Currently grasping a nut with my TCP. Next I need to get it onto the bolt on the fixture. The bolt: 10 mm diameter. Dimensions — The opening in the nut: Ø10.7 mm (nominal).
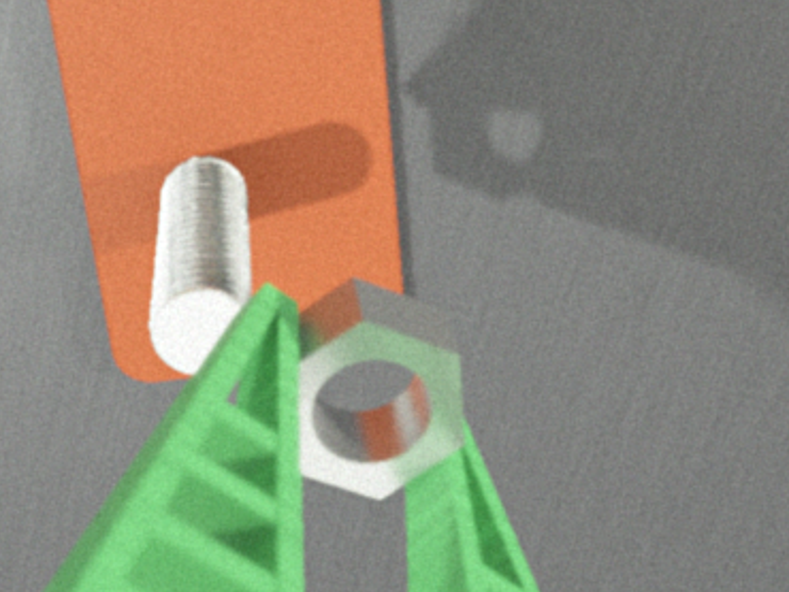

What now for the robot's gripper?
Move the nut 14.9 mm to the left and 0.8 mm toward the viewer. Then push it straight on.
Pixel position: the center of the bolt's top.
[201, 333]
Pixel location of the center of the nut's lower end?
[360, 362]
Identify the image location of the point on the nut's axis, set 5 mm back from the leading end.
[367, 391]
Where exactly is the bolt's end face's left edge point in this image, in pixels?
[151, 337]
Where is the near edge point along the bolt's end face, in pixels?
[196, 290]
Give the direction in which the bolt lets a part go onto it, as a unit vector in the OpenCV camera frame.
[-0.09, -0.39, 0.92]
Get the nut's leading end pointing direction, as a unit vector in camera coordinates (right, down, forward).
[-0.11, -0.38, 0.92]
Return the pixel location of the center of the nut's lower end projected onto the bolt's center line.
[200, 368]
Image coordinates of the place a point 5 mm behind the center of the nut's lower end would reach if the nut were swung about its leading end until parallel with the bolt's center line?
[366, 391]
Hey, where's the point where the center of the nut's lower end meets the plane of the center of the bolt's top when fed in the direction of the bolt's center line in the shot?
[354, 327]
